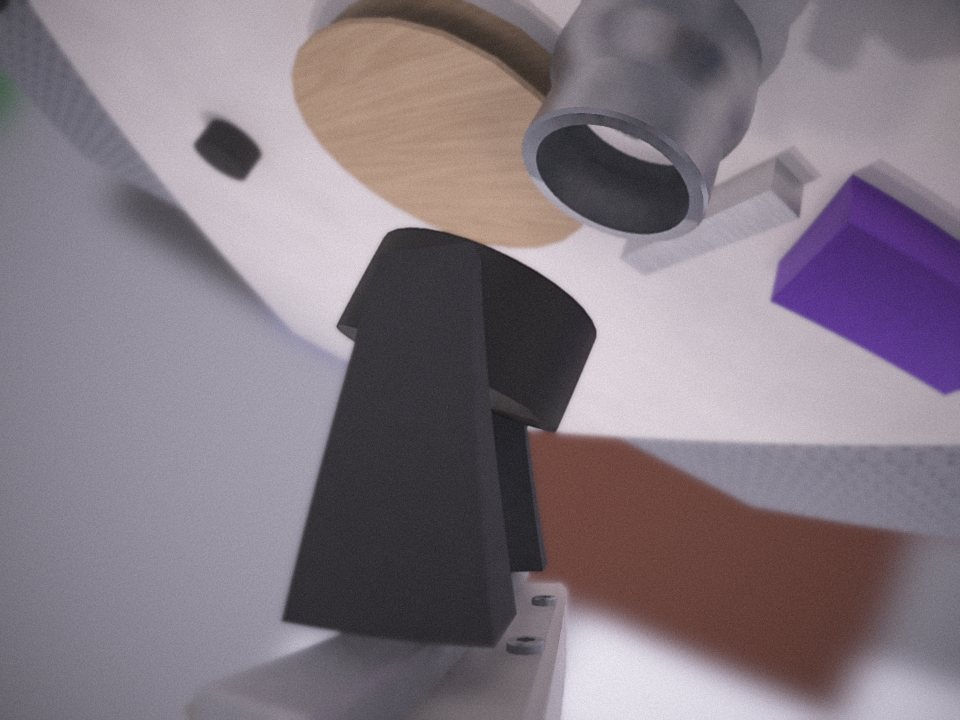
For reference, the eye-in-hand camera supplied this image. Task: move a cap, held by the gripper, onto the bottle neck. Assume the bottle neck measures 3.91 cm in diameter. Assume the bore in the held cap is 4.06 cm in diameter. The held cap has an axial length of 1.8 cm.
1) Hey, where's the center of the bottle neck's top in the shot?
[610, 184]
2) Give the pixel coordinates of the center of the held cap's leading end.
[487, 292]
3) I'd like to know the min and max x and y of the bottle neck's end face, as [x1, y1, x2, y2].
[523, 113, 703, 241]
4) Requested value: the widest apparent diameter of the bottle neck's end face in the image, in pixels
191 px
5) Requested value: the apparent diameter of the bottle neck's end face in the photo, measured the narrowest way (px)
111 px
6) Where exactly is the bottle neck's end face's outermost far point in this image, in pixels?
[586, 225]
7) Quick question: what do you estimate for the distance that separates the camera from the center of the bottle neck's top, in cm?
9.9 cm
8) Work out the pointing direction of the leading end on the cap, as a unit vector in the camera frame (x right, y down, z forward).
[0.42, -0.89, 0.16]
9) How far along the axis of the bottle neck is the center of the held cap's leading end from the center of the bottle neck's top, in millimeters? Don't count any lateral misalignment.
30 mm
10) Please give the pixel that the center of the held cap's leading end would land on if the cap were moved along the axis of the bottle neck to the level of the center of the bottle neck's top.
[548, 173]
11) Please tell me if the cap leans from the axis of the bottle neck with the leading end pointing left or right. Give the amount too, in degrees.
left, 1°
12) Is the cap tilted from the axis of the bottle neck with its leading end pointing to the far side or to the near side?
near side
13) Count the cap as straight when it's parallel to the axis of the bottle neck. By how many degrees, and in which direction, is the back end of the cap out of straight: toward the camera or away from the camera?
2°, away from the camera
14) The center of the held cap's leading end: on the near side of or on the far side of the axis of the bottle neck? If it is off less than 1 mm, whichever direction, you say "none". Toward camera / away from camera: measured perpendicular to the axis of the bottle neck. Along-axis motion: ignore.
far side
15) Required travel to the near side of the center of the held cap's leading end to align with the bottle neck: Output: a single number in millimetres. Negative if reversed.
6
